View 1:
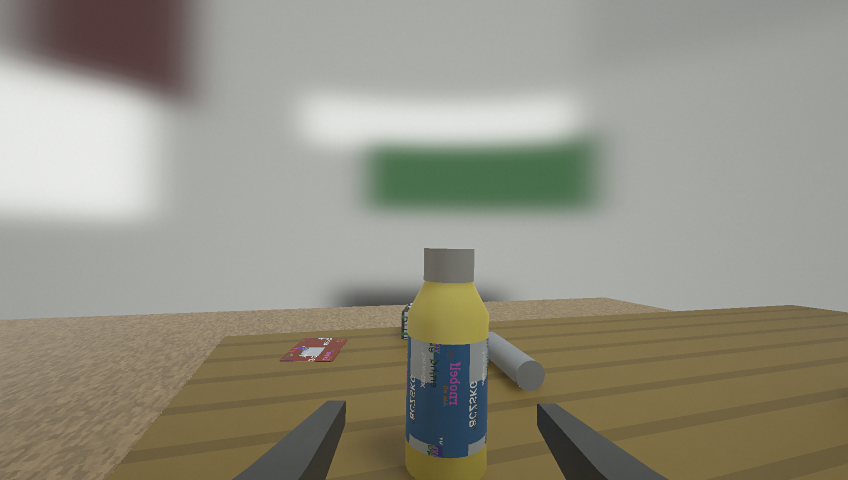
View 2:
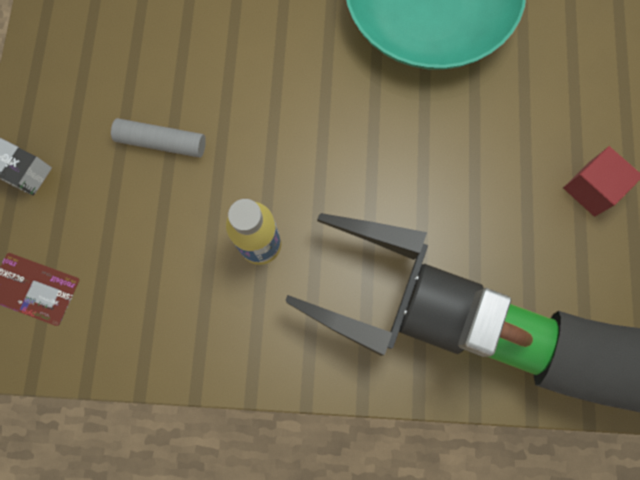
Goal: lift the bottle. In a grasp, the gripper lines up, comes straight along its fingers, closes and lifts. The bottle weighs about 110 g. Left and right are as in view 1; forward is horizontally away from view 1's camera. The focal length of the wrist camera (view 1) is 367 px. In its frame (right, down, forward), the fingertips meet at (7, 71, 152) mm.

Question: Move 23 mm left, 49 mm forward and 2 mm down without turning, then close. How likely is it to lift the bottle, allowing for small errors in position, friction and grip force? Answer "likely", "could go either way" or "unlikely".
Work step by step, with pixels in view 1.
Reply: Open fingertips: (322, 372) and (466, 374)
Their height above the table: 50 mm
Way in: a finger hits the bottle at (470, 393).
Answer: unlikely

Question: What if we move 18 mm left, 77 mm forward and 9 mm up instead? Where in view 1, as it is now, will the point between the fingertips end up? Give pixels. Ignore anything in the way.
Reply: (407, 340)

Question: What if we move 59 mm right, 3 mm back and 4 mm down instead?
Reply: (588, 429)

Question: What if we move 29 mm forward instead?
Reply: (438, 384)

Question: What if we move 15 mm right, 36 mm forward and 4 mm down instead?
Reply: (468, 387)
